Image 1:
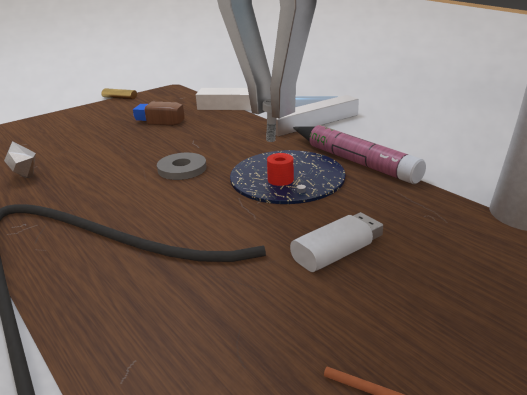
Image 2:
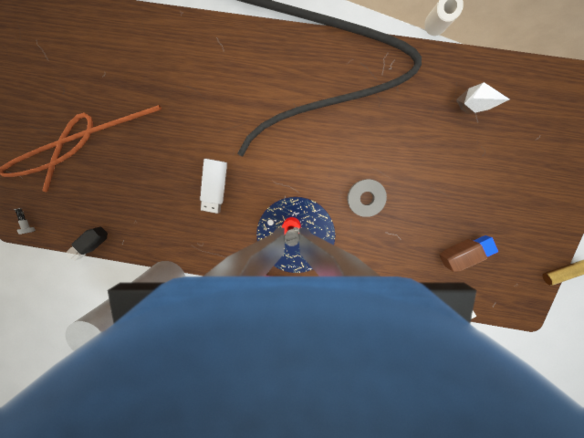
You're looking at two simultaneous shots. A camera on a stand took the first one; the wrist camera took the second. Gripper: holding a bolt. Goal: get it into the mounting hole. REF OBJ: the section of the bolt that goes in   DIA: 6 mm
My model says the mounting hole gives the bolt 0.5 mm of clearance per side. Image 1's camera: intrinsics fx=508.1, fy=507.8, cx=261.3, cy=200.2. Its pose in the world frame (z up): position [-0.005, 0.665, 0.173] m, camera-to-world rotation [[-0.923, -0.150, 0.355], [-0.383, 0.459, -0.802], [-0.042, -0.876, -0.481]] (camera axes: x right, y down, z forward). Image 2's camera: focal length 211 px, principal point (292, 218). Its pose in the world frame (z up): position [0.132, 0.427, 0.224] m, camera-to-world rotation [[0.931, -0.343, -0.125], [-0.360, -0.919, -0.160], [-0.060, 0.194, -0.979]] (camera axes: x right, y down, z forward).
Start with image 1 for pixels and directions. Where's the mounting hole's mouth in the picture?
(280, 158)

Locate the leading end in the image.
(270, 140)

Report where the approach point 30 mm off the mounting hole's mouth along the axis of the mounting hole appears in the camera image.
(278, 113)

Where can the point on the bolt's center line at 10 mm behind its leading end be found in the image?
(271, 125)

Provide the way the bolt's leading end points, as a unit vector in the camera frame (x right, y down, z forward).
[-0.02, 0.84, 0.54]

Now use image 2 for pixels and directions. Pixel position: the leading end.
(296, 230)

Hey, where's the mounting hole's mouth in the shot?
(290, 229)

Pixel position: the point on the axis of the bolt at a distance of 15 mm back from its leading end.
(293, 235)

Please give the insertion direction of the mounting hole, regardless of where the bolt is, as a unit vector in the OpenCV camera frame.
[0.06, -0.19, 0.98]

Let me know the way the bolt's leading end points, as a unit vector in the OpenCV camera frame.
[0.16, -0.19, 0.97]

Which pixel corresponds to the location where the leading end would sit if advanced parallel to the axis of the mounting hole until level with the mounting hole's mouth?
(296, 227)

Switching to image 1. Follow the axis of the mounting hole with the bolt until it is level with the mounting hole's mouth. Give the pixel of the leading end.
(271, 157)

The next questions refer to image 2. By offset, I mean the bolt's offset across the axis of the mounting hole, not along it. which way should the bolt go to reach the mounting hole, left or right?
left

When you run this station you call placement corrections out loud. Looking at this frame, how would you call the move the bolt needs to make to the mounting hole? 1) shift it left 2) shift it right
1

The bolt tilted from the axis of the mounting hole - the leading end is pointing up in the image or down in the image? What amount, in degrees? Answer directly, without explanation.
0 degrees

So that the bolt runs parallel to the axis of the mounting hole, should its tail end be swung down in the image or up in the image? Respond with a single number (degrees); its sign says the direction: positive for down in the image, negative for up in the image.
0

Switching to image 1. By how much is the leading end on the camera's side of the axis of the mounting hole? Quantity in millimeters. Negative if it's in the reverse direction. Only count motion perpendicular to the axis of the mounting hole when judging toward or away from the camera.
-2

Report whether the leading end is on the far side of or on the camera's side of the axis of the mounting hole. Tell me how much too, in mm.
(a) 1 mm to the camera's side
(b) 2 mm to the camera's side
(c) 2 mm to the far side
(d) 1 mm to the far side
c
